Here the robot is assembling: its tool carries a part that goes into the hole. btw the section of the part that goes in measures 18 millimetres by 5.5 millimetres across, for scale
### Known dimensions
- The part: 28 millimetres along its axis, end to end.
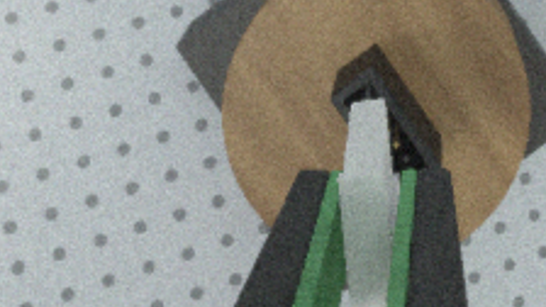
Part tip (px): (373, 156)
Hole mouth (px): (386, 134)
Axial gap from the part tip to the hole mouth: 10 mm
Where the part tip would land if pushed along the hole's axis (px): (376, 130)
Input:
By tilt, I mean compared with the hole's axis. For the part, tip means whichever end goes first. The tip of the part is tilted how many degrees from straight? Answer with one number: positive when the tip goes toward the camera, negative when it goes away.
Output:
-2°
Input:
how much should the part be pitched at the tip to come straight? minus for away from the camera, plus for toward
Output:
+2°
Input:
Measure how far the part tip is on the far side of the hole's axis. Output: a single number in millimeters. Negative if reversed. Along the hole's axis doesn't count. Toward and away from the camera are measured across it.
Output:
-1
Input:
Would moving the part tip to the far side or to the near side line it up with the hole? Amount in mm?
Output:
1 mm to the far side
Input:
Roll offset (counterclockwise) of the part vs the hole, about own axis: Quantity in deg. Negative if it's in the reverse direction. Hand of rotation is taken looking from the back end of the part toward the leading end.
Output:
-29
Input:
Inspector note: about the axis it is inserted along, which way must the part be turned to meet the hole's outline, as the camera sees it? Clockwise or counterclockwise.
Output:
counterclockwise
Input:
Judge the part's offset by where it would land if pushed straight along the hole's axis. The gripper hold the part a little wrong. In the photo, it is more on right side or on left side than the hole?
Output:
Left side
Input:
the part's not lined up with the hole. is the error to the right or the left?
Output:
to the left
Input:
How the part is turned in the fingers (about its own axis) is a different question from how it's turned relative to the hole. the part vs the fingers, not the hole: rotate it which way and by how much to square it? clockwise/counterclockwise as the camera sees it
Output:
clockwise, 6°
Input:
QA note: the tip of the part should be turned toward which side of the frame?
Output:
Right
